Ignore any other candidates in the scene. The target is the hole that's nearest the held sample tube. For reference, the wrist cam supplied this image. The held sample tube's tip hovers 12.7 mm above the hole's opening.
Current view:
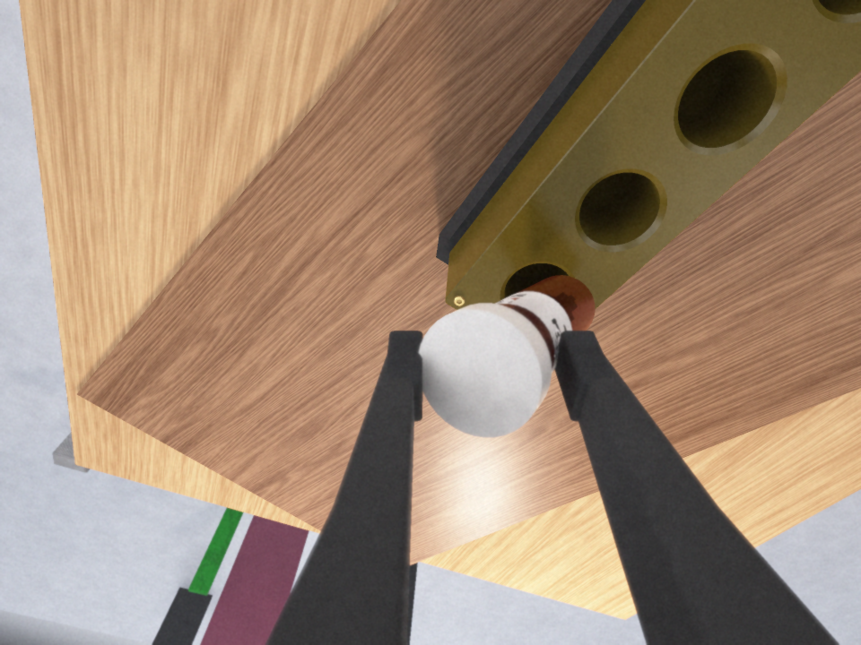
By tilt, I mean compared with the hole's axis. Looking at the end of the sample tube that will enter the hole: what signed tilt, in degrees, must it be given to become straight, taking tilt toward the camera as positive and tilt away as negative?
28°
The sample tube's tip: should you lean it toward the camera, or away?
toward
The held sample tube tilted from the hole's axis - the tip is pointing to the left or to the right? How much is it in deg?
right, 16°
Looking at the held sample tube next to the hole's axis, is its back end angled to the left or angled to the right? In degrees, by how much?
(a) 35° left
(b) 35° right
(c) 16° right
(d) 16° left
d
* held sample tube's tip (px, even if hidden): [561, 307]
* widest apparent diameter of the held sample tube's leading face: 60 px
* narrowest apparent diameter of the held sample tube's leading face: 57 px
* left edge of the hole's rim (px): [505, 303]
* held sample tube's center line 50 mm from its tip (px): [526, 335]
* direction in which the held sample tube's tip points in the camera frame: [0.47, -0.22, 0.85]
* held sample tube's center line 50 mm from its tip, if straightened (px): [583, 392]
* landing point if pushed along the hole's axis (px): [556, 291]
